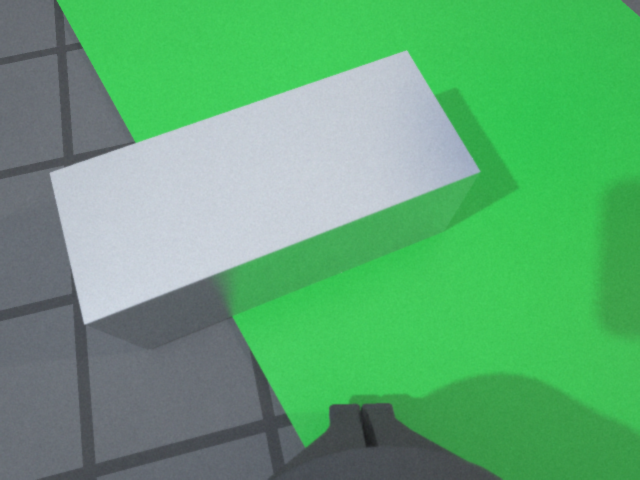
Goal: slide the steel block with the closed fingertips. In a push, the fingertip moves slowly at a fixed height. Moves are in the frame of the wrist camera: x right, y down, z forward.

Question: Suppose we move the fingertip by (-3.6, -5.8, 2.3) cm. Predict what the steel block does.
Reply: It slides, and turns clockwise by about 25° (seen from above).
